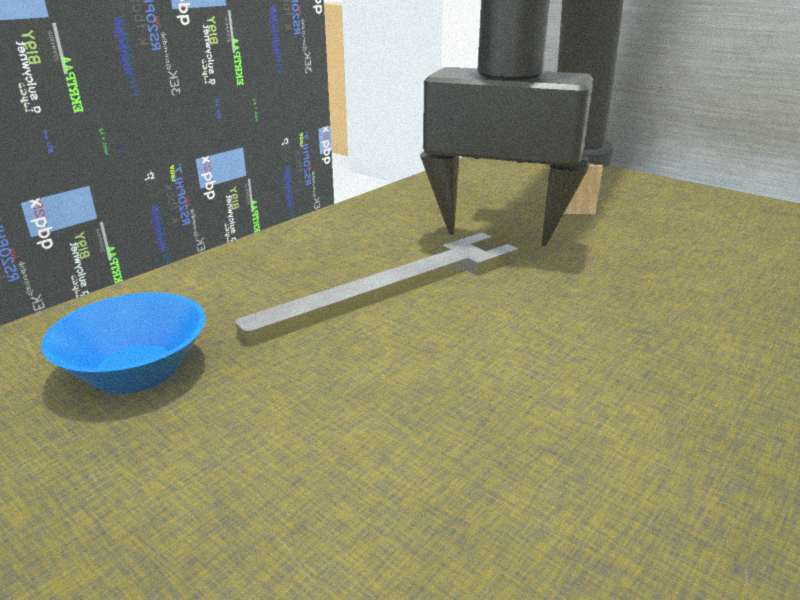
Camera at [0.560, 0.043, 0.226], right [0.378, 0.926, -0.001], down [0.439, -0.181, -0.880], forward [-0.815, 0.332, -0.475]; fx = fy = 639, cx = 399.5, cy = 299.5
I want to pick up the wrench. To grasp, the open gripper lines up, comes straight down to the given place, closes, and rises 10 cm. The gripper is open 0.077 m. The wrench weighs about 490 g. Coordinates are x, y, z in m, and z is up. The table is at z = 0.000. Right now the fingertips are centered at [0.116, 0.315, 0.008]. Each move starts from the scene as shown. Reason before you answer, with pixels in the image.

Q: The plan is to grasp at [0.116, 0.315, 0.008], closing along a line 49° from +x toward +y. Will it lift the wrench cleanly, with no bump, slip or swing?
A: Open fingertips: [453, 233] and [541, 244]
Their height above the table: 0.008 m
Way in: clear.
The fingers overlap it by 0.003 m from their tips.
They only catch its edge, so the first finger pushes it aside.
Answer: No.

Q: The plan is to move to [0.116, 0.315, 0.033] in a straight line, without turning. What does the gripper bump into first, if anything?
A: Path of the gripper's tip: [496, 239] to [498, 213]
Height above the table: 0.008 m to 0.033 m
Nothing is in the way.
Answer: Nothing
